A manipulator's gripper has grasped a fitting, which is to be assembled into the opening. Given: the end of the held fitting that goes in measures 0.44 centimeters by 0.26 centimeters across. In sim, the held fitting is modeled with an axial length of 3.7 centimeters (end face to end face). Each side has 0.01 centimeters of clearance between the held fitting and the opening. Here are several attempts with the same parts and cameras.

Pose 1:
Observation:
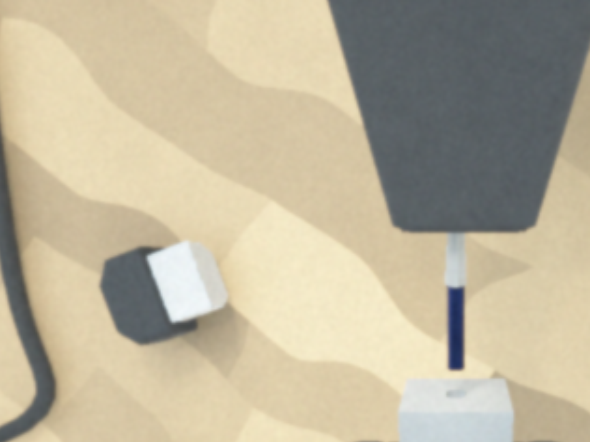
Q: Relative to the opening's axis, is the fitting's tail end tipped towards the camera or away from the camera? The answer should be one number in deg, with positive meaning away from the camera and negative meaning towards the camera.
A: 0

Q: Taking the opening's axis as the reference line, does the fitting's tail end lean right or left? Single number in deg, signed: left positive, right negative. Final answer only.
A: 0

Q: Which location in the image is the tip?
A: (455, 367)

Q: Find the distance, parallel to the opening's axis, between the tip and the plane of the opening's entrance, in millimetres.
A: 4.0 mm

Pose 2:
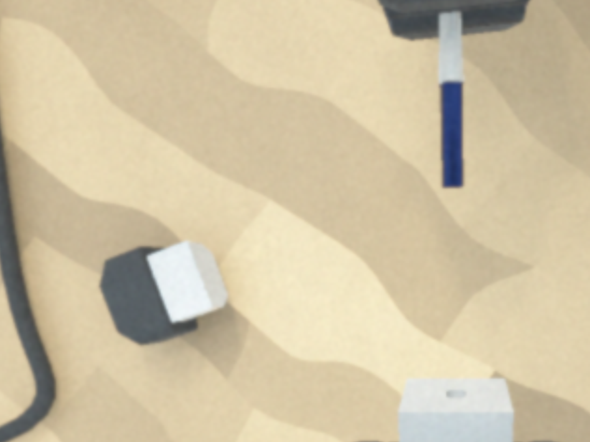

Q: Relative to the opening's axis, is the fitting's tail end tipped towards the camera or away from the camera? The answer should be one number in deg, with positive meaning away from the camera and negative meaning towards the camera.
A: 2

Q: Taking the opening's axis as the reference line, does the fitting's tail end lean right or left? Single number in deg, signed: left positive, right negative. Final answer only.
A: 1

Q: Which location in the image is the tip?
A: (452, 187)

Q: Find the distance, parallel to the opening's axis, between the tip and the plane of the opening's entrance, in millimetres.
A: 28.9 mm

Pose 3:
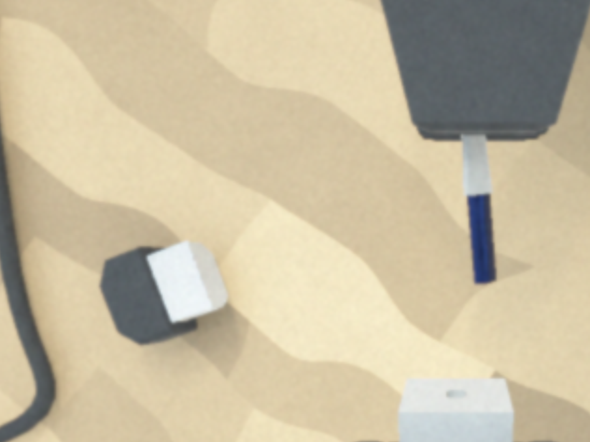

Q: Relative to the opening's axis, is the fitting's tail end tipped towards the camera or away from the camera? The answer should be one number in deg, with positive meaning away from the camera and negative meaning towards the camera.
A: 0

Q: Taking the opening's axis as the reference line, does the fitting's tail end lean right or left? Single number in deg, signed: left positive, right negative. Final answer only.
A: 5

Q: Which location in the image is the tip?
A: (485, 282)

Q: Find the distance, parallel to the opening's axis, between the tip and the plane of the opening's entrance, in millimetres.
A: 16.0 mm

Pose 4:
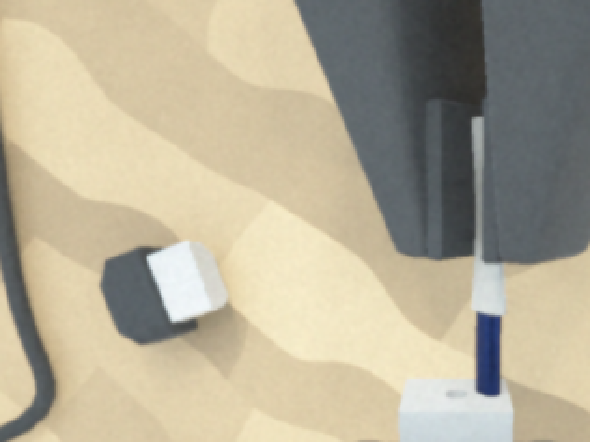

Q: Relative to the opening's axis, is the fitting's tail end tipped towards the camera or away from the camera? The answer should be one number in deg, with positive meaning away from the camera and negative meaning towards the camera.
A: -1

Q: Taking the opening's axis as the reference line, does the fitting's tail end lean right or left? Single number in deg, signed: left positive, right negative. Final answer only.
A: 0

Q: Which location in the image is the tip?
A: (488, 393)

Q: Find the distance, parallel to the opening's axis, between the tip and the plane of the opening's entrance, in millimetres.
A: 0.2 mm

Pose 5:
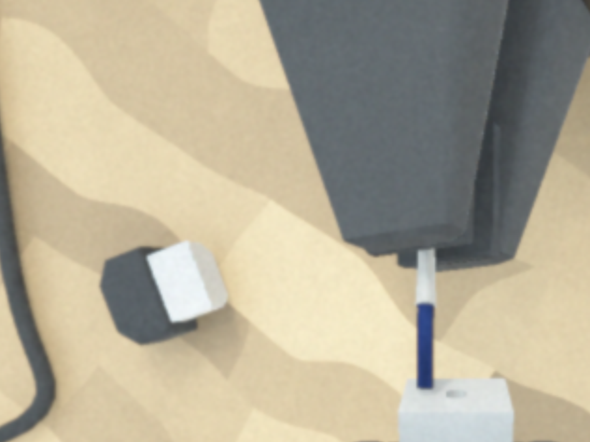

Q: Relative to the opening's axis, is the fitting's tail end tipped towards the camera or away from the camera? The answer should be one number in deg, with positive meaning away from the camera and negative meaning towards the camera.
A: 19

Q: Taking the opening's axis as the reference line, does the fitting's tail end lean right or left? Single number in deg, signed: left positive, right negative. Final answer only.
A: -1

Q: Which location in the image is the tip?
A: (424, 388)

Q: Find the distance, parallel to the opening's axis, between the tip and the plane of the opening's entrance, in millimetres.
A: 0.8 mm

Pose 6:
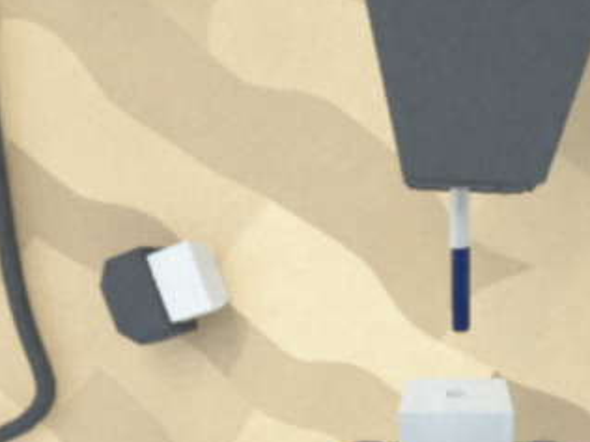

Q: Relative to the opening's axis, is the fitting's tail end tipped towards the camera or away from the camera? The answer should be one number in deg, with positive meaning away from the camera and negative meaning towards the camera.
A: -2

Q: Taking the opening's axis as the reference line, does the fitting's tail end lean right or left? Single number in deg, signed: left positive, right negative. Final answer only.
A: 1

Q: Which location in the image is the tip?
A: (461, 329)

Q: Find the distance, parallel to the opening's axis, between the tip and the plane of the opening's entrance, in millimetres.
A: 9.1 mm

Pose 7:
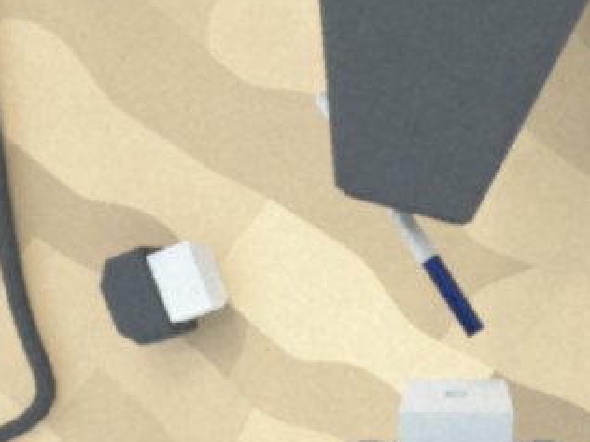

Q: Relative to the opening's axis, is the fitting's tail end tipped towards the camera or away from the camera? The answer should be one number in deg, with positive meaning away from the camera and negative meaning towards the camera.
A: 9

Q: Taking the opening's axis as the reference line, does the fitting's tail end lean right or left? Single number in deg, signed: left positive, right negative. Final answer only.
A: 33

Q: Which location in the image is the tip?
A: (477, 332)

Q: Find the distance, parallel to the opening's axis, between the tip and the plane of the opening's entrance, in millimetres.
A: 9.3 mm

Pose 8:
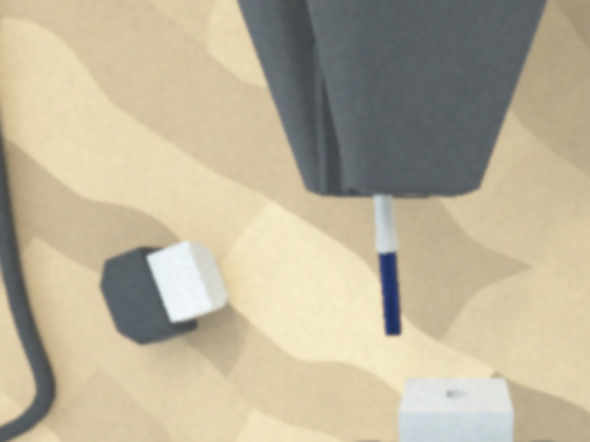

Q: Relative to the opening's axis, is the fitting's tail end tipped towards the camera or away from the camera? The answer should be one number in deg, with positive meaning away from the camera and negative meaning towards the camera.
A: 1

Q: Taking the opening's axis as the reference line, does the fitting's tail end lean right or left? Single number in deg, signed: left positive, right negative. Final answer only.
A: 3

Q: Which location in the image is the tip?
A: (393, 334)

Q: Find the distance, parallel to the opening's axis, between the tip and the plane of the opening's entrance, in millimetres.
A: 8.2 mm
